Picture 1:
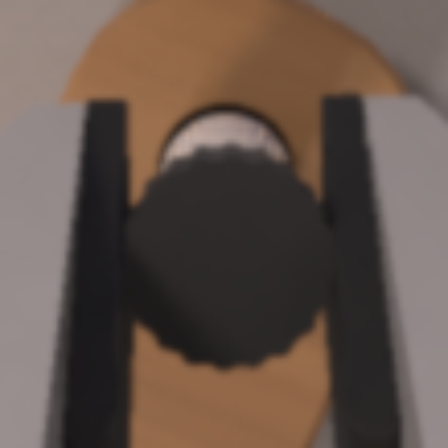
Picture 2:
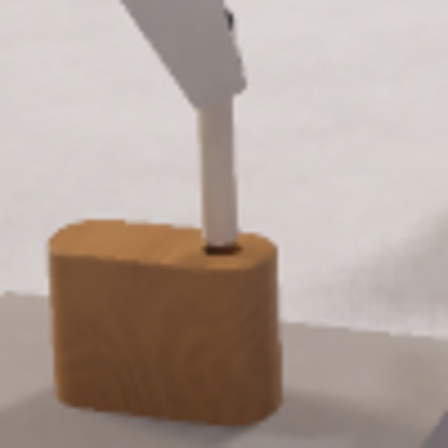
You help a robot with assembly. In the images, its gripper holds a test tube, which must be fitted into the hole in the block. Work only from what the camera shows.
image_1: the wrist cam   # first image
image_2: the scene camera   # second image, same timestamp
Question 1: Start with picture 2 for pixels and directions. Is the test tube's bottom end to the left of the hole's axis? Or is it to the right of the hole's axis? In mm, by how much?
0 mm
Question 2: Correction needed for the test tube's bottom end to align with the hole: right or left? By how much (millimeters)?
0 mm
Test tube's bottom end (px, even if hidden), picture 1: x=226, y=178
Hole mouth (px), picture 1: x=225, y=172
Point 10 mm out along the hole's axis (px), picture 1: x=226, y=184
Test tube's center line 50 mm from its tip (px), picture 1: x=228, y=258
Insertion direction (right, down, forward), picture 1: [-0.03, -0.07, 1.00]
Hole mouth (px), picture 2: x=222, y=248
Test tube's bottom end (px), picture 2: x=220, y=239
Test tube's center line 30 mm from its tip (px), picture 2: x=215, y=113
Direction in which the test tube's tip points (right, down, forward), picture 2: [0.04, 0.95, 0.30]
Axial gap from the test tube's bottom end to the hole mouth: 2 mm
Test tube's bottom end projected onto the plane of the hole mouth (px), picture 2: x=221, y=248
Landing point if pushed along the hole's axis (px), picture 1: x=225, y=175
